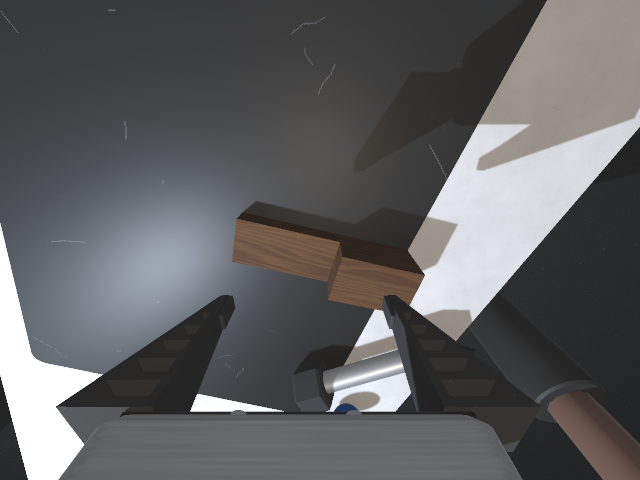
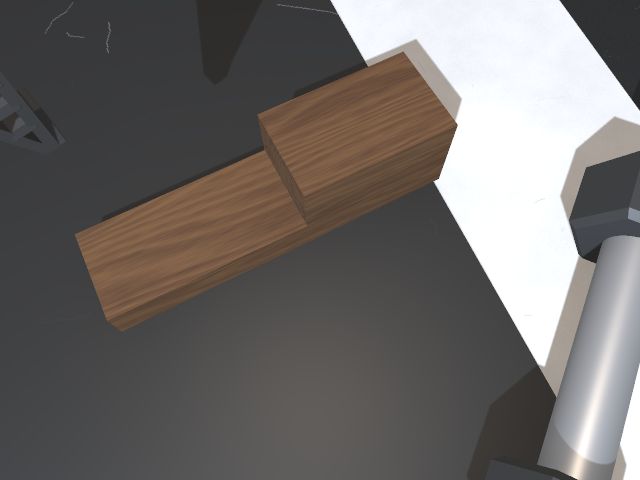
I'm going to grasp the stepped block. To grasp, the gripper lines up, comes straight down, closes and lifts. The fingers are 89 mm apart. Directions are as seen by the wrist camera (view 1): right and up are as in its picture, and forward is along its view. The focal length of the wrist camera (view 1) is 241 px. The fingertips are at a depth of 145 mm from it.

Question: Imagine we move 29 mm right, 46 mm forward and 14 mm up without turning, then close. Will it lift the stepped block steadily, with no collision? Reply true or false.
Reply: false
